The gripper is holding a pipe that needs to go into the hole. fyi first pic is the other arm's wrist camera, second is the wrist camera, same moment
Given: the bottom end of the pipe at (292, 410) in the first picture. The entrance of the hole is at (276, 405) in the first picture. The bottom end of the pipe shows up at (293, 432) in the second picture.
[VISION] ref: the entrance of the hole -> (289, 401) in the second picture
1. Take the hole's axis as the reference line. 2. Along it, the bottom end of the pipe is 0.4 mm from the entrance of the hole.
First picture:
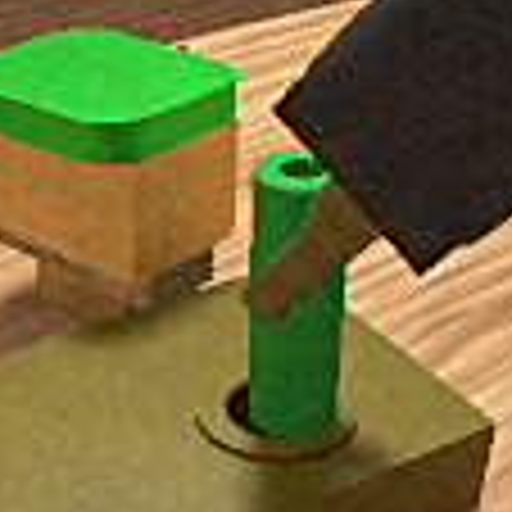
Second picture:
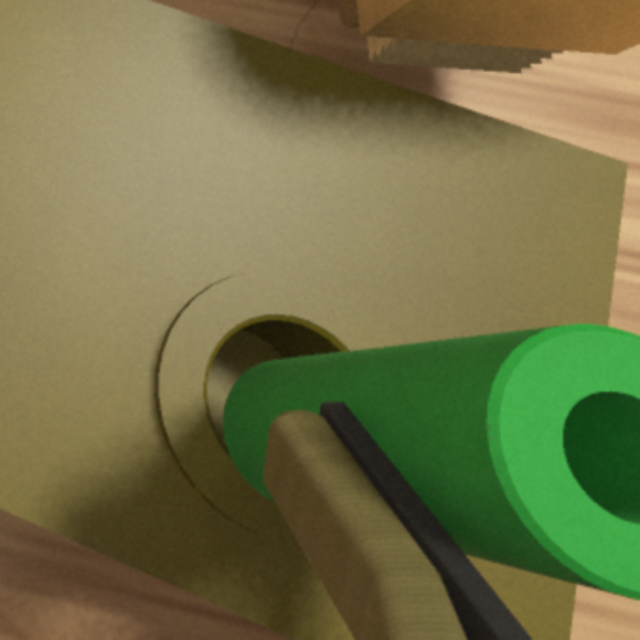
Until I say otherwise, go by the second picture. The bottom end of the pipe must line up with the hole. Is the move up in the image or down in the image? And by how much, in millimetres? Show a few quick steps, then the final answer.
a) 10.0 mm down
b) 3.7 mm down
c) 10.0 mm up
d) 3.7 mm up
Tip at (293, 432), hole at (289, 401)
Gap along the axis ≈ 0.4 mm
Pushed straight in, it lands at (292, 432)
Its miss has a component of 31.5 px down in the image
Scale that way ≈ 8.58 px/mm
Offset = 31.5 / 8.58 = 3.7 mm
Answer: d
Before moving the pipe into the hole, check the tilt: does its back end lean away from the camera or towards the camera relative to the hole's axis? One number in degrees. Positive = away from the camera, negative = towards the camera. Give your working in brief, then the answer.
If it were straight, the pipe would be seen about 23° from end-on
It's seen about 23° from end-on
Its back end leans 23 - 23 = 0°
Answer: 0
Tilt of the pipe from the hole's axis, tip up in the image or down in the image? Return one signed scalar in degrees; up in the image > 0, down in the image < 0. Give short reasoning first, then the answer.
Tip at (293, 432)
50 mm back along its center line: (610, 455)
If it were straight, that would be at (622, 481)
The difference has a component of 25.9 px up in the image
At about 16.23 px/mm, that's 25.9 / 16.23 = 1.6 mm
Its back end leans asin(1.6 / 50) = 2° that way, so its tip points down in the image
Answer: -2
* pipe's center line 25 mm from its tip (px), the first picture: (296, 300)
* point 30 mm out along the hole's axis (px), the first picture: (286, 273)
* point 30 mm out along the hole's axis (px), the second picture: (432, 410)
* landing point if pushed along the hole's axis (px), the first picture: (292, 412)
